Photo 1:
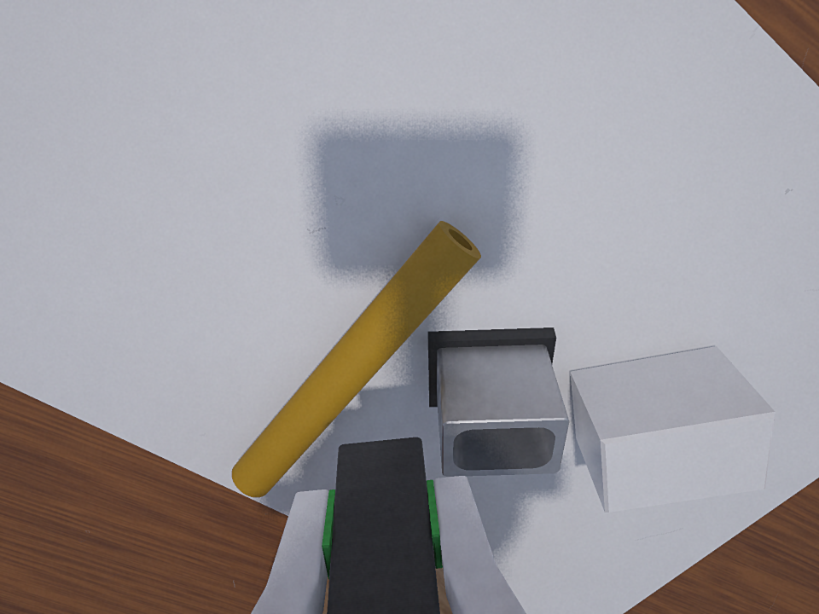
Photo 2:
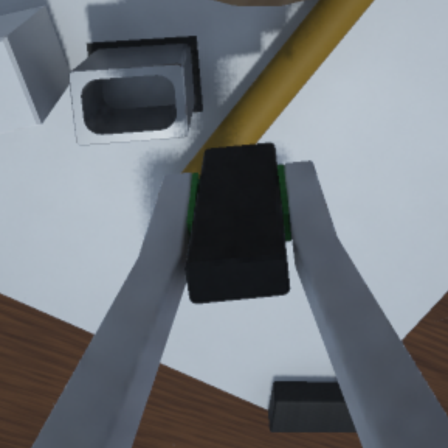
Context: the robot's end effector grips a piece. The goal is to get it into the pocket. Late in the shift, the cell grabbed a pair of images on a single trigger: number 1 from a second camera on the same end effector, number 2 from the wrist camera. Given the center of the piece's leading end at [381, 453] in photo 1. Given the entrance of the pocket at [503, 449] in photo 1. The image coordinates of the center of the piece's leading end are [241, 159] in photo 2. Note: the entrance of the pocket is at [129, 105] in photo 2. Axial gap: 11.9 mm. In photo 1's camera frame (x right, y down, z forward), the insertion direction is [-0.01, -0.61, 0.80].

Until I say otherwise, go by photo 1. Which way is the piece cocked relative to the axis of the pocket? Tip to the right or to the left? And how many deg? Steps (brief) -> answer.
Tip at [381, 453]
30 mm back along its center line: [383, 562]
If it were straight, that would be at [377, 571]
The difference has a component of 7.7 px to the right
At about 4.93 px/mm, that's 7.7 / 4.93 = 1.6 mm
Its rear end leans asin(1.6 / 30) = 3° that way, so its tip points to the left
Answer: 3° left
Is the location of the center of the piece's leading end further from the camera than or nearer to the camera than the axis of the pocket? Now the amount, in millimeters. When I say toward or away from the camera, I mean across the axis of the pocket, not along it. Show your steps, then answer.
Photo 1: tip at [381, 453], pocket at [503, 449]
Photo 2: tip at [241, 159], pocket at [129, 105]
Let g be the gap along the axis, d the offset away from photo 1's camera, and s the offset to the right in photo 1
s ≈ -31.6 mm
In photo 1 it looks -3.4 mm out along the axis: 0.78 g + 0.62 d + 0.08 s = -3.4
In photo 2 it looks -1.7 mm out along the axis: 0.36 g - 0.73 d + 0.58 s = -1.7
Solving: g = 12.2 mm, d = -16.8 mm
Answer: 16.8 mm nearer
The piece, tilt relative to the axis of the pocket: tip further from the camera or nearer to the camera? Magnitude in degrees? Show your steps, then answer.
If it were straight, the piece would be seen about 51° from end-on
It's seen about 45° from end-on
Its rear end leans 51 - 45 = 6° nearer to the camera, so its tip points further from the camera
Answer: 6° further
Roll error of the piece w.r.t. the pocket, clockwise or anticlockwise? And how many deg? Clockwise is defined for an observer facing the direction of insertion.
3° anticlockwise
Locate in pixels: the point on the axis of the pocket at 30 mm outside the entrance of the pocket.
[521, 551]
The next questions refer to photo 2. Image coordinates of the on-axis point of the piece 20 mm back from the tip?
[240, 201]
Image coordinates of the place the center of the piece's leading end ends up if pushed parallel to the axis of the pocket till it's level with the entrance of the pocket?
[239, 143]
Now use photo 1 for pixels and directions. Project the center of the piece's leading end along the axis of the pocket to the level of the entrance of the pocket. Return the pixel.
[382, 416]
